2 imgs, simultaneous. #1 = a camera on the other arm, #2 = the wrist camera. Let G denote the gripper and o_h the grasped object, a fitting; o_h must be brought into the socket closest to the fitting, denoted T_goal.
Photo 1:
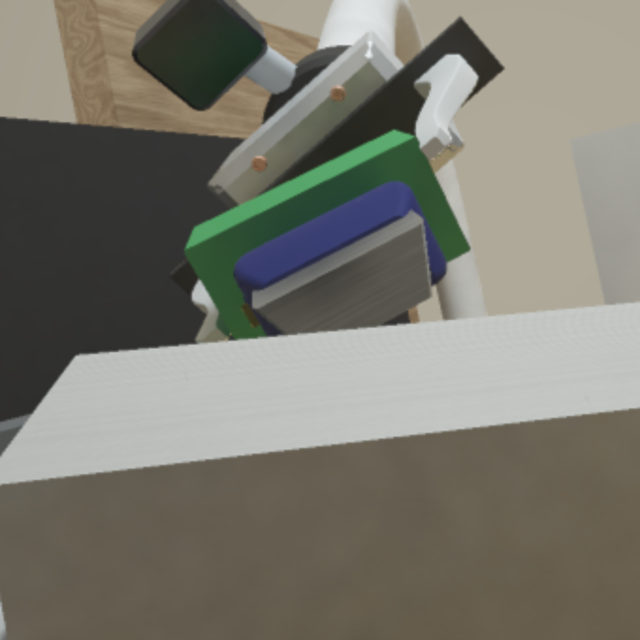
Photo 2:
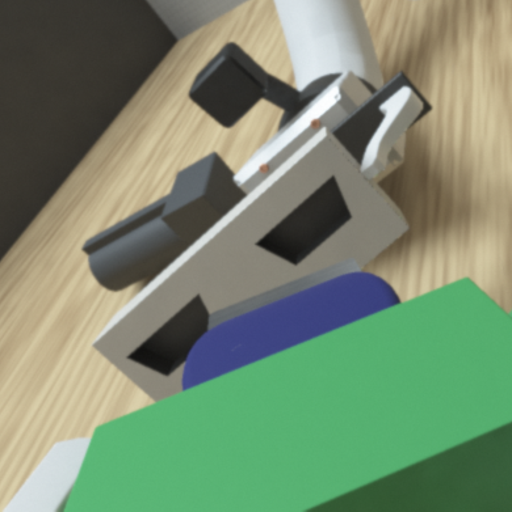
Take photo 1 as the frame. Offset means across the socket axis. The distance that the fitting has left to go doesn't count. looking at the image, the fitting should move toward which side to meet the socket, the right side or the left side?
the left side

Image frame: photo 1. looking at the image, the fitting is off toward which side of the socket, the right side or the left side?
the right side

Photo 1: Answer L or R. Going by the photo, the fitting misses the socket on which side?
R

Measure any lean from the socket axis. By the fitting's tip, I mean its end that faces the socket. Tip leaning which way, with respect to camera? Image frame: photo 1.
Toward the camera.

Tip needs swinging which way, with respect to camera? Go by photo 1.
Away from the camera.

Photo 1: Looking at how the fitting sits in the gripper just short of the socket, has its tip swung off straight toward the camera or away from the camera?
Its tip has swung 6° toward the camera.

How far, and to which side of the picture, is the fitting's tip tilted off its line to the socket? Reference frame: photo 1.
6° to the right

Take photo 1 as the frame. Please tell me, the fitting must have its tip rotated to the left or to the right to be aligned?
To the left.

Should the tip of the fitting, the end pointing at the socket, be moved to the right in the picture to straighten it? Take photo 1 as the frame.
No
